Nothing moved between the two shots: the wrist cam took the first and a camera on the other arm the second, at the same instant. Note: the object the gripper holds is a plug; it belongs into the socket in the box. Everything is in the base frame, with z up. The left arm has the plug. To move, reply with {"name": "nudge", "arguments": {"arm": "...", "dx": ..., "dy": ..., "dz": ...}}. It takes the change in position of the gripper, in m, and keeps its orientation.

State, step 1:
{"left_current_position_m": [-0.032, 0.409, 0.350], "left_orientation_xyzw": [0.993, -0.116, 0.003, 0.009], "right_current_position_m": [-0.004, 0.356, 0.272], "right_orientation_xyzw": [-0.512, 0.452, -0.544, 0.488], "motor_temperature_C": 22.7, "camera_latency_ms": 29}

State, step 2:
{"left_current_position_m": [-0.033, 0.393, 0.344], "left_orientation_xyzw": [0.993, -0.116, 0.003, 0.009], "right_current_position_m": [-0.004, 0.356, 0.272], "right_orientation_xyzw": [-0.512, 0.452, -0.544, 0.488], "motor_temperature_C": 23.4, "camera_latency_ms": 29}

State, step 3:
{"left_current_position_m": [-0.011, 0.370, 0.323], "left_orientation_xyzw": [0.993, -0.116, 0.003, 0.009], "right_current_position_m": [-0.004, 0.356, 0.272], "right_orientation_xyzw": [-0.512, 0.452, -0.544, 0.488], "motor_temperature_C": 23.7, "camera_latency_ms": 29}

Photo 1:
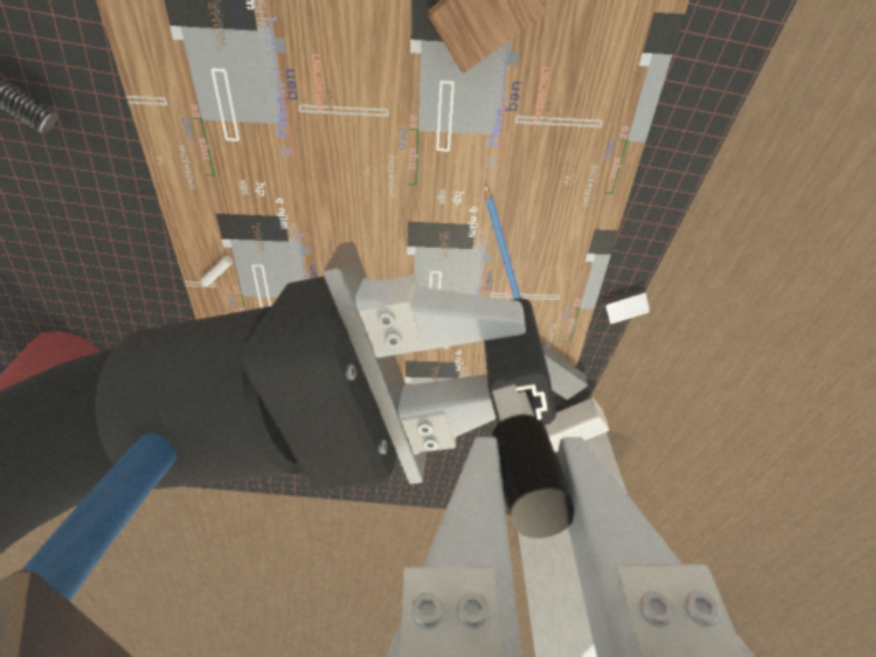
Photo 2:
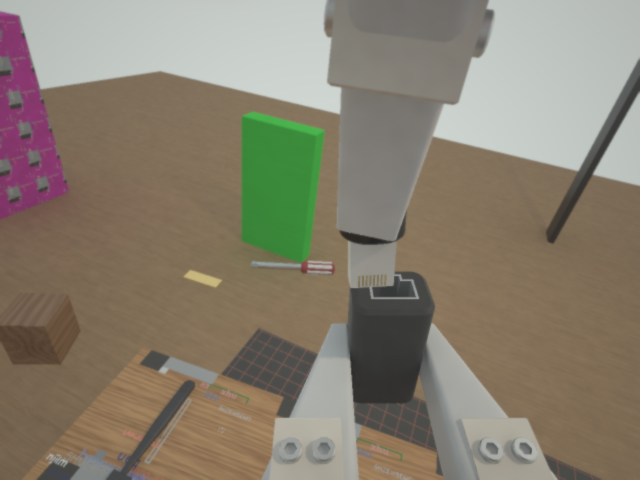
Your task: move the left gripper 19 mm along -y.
{"name": "nudge", "arguments": {"arm": "left", "dx": 0.000, "dy": -0.019, "dz": 0.000}}

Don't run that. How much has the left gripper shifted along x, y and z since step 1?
[0.021, -0.039, -0.027]
